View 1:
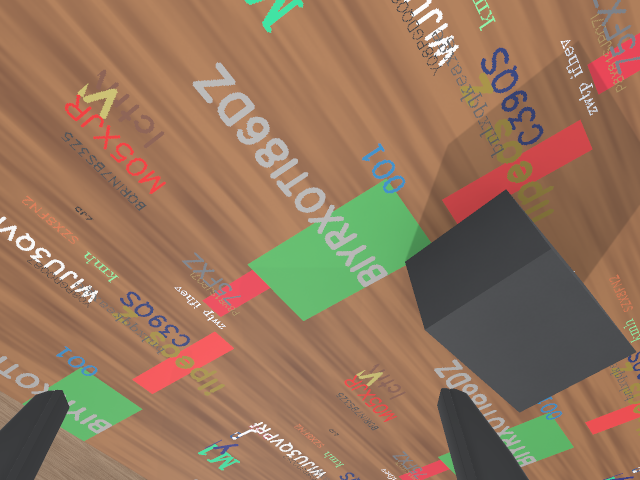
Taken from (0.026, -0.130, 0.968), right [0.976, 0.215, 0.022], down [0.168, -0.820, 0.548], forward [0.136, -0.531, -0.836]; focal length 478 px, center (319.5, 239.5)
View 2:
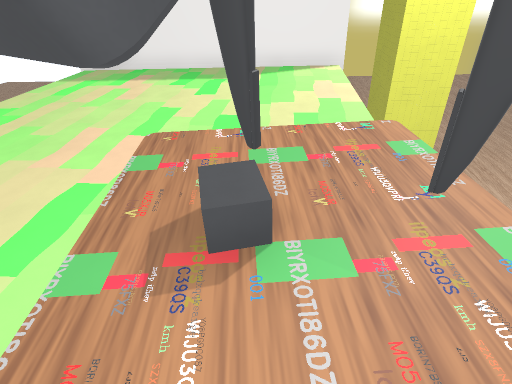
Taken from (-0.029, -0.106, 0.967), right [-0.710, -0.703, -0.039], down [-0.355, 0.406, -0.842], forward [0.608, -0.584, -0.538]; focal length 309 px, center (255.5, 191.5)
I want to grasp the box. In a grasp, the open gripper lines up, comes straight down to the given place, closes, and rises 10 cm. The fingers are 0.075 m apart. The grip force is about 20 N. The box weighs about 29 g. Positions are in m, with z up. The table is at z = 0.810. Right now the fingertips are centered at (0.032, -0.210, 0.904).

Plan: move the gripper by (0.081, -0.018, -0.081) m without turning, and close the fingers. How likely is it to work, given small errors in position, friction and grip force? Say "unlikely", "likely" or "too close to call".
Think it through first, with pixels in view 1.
Open fingertips: (379, 282) and (570, 282)
Their height above the table: 0.013 m
Way in: a finger hits the box at (603, 334).
Answer: unlikely

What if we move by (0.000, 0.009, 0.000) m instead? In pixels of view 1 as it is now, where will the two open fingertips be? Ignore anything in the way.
(64, 368) and (454, 366)
